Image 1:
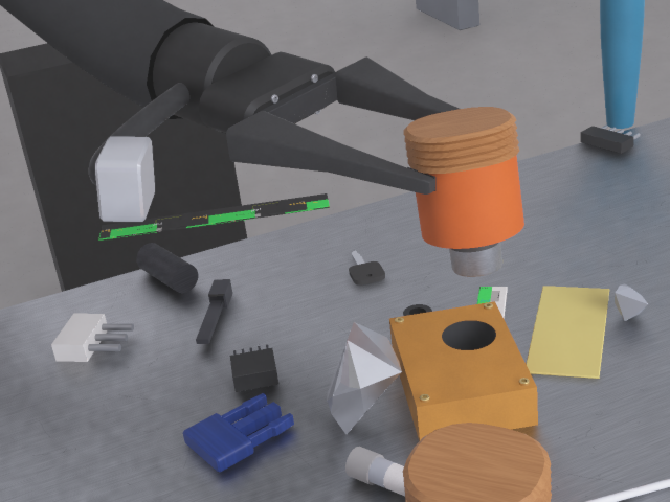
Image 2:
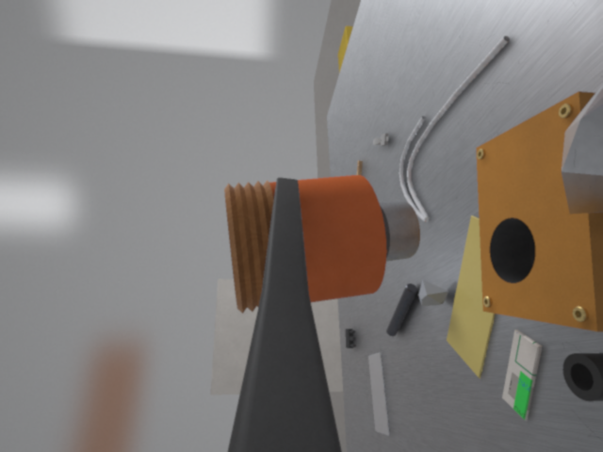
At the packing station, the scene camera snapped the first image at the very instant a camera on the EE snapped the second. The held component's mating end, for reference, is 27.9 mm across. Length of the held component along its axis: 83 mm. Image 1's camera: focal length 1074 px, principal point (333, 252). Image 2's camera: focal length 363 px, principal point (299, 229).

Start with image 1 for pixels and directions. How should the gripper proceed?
Tilt the held component's back end 4 degrees right and 7 degrees closer to the camera, pivoting on its tip. Move the held component 7.2 mm left and 8.1 mm farther from the camera. Then guide it straight in.
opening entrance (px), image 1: (468, 335)
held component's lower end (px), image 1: (477, 267)
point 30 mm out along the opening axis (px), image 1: (466, 290)
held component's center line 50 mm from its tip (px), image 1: (466, 181)
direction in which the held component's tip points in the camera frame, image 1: [0.17, 0.92, 0.35]
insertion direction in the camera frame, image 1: [0.11, 0.87, 0.48]
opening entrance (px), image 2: (510, 250)
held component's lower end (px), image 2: (406, 229)
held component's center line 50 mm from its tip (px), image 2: (304, 240)
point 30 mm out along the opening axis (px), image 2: (451, 249)
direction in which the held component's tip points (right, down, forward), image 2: [0.98, -0.11, 0.18]
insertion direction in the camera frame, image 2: [0.99, 0.03, 0.12]
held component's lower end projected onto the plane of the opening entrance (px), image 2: (501, 232)
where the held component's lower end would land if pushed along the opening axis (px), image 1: (481, 342)
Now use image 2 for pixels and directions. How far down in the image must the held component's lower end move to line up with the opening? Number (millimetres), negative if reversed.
8.8
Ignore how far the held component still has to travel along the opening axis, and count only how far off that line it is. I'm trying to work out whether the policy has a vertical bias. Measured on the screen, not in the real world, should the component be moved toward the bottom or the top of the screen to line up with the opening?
Bottom
